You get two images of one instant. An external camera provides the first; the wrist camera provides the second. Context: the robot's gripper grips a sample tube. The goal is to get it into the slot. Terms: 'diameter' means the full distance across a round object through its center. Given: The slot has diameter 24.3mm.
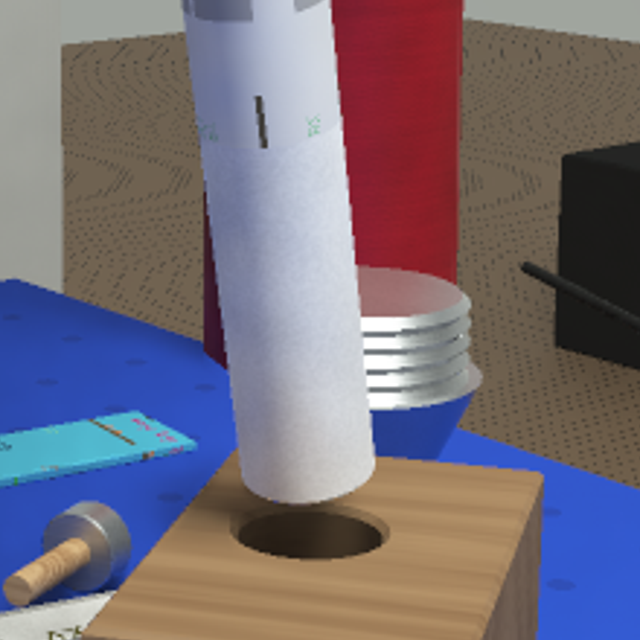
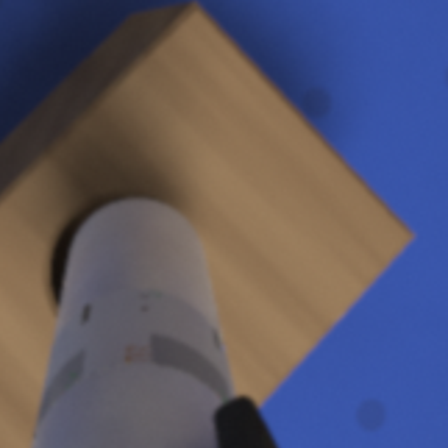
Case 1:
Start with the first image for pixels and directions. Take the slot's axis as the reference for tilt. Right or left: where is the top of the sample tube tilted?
left

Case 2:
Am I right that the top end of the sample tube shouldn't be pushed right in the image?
No
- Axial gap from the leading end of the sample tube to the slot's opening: 9.3 mm
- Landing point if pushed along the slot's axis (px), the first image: (307, 525)
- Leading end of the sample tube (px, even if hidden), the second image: (137, 265)
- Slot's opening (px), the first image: (310, 529)
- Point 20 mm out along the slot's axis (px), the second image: (146, 287)
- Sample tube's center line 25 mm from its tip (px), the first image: (293, 339)
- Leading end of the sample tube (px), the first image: (308, 472)
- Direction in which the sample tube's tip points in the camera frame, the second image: [-0.01, 0.02, 1.00]
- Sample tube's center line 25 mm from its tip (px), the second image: (137, 303)

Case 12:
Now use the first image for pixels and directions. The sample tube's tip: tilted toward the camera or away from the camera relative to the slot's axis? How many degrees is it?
Away, 11°

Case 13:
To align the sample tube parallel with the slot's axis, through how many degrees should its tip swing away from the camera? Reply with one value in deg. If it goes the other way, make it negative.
-11

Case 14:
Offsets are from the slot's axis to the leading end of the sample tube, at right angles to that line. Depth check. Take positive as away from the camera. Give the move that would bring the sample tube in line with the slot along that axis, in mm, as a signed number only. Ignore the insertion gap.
-2.1
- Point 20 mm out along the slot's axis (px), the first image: (312, 415)
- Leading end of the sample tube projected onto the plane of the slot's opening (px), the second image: (126, 259)
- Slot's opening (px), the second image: (121, 271)
